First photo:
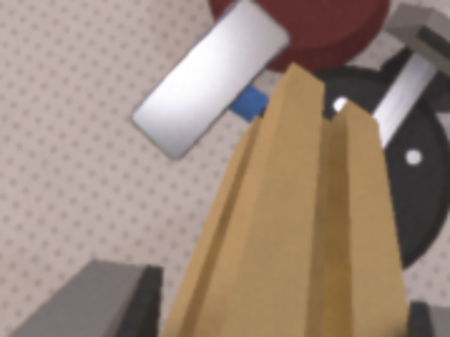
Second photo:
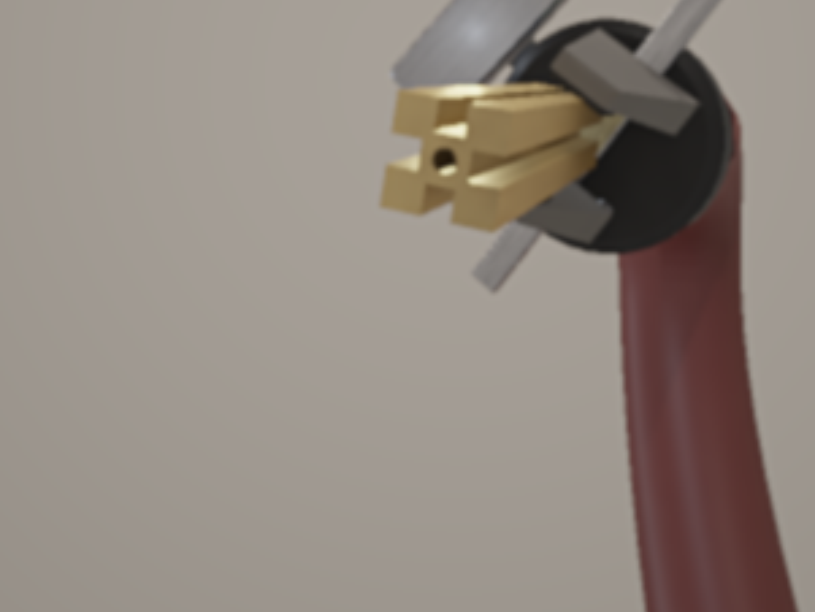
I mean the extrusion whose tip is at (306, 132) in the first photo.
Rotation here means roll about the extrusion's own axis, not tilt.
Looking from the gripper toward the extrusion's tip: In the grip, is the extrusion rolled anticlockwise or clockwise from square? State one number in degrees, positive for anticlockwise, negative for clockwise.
-27

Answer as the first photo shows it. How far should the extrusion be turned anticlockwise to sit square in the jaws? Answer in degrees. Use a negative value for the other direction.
27

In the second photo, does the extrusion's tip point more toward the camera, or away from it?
toward
